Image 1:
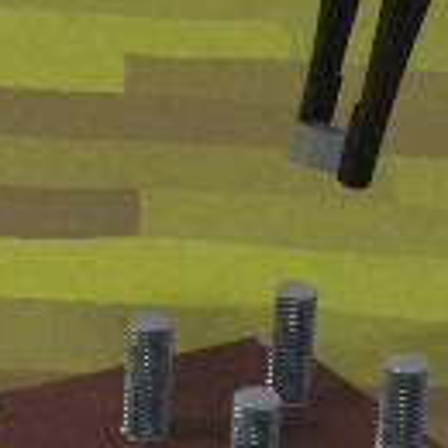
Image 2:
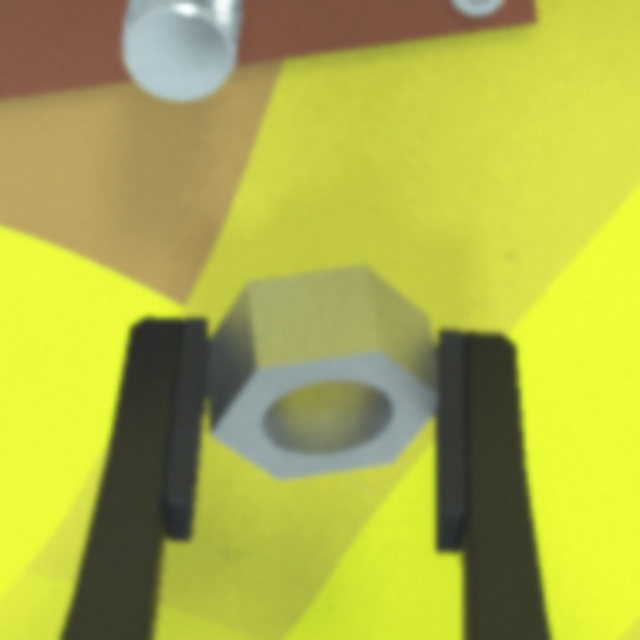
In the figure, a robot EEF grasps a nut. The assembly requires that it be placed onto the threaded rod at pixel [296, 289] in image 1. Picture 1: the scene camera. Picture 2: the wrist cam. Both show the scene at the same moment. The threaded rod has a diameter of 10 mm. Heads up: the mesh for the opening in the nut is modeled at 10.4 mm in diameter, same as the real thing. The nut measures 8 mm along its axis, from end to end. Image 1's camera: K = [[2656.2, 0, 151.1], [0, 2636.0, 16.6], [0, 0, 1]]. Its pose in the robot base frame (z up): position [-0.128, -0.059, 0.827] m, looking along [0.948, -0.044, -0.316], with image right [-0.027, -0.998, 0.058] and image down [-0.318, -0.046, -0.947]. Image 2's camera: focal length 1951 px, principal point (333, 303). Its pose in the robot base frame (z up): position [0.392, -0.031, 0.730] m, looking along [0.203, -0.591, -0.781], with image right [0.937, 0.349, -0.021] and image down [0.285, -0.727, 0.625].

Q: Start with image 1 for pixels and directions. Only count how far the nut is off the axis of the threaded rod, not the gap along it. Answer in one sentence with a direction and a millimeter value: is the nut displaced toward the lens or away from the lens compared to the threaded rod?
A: It is displaced 16 mm away from the lens.
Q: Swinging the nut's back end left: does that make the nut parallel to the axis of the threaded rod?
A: yes
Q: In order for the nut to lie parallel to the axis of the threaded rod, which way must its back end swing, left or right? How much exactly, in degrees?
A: left, 9°
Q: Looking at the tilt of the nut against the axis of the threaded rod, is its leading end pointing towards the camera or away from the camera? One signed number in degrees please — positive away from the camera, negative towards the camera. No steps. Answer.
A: -14
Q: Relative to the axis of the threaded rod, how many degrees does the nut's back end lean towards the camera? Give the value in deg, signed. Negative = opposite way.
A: -14
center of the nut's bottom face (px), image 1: (326, 166)
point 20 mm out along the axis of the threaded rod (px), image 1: (303, 205)
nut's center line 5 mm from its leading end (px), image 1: (331, 145)
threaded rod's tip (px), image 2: (178, 55)
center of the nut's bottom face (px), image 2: (315, 330)
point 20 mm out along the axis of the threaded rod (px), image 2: (157, 190)
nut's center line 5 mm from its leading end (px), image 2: (322, 381)
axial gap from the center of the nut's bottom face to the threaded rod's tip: 23 mm
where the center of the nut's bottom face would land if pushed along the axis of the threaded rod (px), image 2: (322, 164)
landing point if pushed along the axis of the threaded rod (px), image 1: (318, 261)
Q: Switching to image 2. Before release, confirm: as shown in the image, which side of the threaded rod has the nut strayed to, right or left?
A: Right
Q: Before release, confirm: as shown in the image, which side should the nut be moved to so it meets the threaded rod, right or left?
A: Left
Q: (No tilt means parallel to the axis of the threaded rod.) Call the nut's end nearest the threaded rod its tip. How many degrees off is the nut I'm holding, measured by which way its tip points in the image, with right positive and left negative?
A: -10°
